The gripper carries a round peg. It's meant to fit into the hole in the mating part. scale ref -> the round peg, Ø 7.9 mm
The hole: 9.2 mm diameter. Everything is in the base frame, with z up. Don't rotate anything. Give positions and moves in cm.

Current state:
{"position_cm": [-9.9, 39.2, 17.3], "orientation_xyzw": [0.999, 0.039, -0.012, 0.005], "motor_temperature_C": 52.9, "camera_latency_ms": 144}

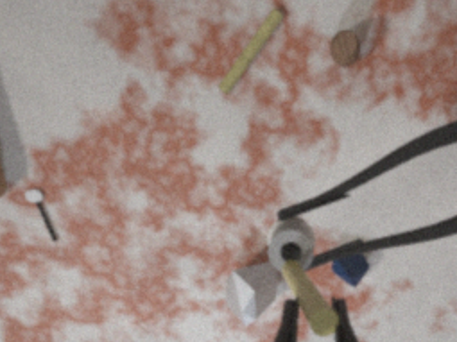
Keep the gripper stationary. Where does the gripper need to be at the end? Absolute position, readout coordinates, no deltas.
[-9.9, 39.2, 17.3]
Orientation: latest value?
[0.999, 0.039, -0.012, 0.005]
